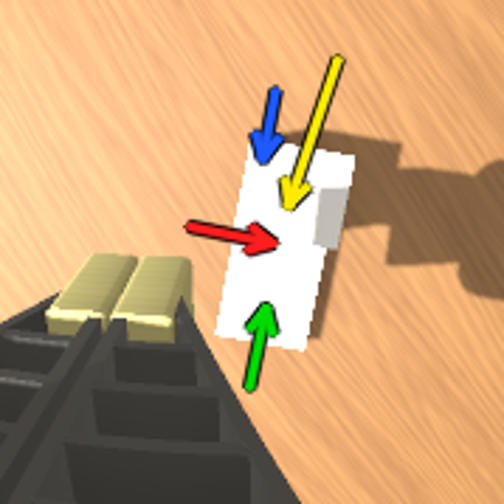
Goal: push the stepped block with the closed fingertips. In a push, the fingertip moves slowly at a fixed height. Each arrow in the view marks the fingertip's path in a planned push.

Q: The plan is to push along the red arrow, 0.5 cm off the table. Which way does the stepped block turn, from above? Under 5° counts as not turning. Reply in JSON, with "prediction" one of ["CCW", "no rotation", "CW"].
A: {"prediction": "CCW"}
